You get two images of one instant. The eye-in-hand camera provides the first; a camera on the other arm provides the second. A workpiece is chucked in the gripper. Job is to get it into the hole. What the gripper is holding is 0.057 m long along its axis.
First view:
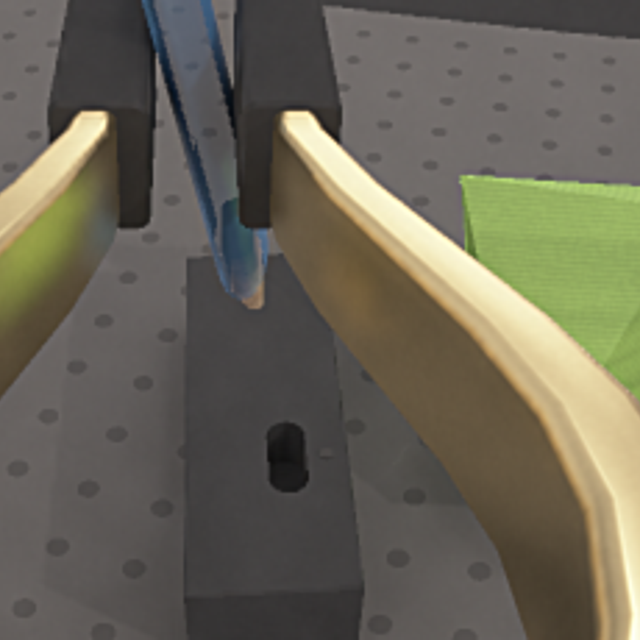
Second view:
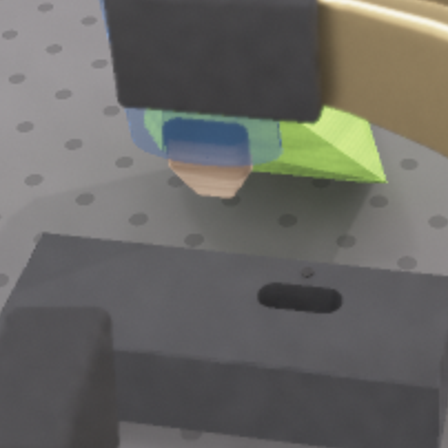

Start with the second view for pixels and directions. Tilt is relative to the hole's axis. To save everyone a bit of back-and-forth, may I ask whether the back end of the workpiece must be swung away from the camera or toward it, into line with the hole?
Away
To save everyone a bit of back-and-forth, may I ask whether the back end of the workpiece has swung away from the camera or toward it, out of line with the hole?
Toward
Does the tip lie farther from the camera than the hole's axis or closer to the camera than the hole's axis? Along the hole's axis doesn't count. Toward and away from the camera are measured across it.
Closer
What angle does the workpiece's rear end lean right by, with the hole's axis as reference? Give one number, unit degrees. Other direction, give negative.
-2.3
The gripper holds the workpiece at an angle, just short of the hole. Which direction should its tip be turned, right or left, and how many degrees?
Left, 2.3 degrees
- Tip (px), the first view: [254, 294]
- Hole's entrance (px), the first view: [287, 456]
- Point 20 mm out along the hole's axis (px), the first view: [288, 368]
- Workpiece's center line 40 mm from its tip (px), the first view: [194, 63]
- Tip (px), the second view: [215, 190]
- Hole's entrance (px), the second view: [300, 297]
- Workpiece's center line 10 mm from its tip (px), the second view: [207, 145]
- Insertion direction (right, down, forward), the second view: [0.03, 0.81, 0.59]
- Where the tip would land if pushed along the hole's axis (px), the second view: [228, 309]
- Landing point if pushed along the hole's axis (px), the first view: [255, 405]
